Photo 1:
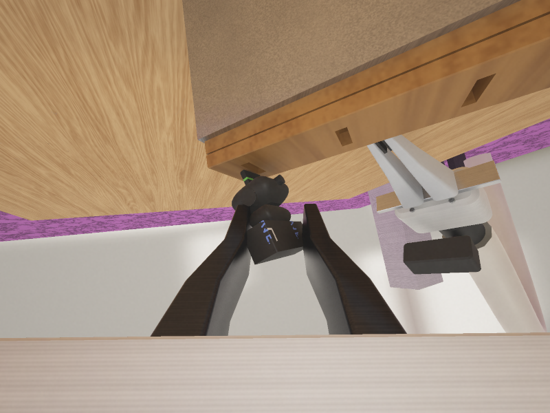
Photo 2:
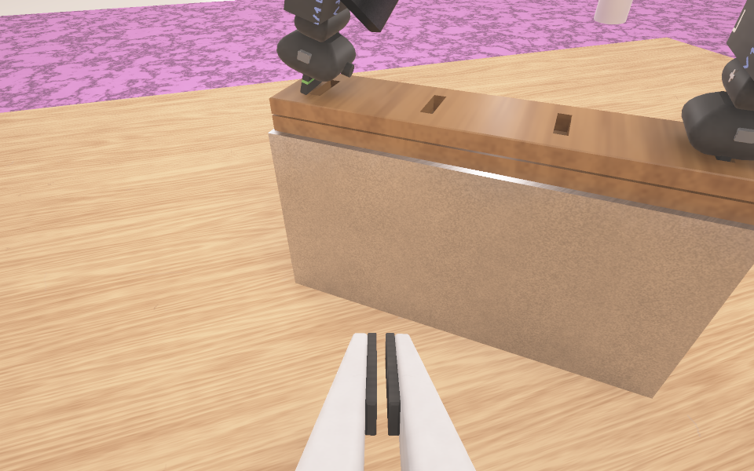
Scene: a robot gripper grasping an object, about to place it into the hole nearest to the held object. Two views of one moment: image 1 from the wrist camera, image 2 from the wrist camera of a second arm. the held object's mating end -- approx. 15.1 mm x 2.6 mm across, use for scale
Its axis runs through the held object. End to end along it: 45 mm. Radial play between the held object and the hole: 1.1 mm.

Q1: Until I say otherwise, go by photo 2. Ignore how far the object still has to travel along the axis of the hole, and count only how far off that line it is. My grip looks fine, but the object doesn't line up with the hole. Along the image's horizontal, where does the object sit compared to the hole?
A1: To the left of it.
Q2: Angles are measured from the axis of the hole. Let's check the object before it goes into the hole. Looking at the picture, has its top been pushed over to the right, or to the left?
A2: Right
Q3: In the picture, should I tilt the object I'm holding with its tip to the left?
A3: No
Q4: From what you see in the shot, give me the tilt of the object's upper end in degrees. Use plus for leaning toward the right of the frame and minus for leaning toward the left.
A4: 15°
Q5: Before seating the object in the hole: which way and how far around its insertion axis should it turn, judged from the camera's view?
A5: clockwise 4°
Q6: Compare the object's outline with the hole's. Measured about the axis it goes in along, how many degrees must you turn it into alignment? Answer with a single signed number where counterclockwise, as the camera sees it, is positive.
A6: -4 degrees
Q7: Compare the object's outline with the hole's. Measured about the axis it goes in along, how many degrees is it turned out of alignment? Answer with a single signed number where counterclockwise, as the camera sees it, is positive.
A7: +4 degrees
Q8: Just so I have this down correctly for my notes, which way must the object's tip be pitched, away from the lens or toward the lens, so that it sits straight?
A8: Toward
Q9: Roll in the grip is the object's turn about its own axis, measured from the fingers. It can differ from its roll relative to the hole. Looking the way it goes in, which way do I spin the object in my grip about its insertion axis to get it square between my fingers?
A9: Clockwise
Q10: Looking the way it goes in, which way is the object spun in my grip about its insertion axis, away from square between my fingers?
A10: Counterclockwise
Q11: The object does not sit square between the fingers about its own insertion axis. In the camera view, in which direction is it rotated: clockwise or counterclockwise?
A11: Counterclockwise
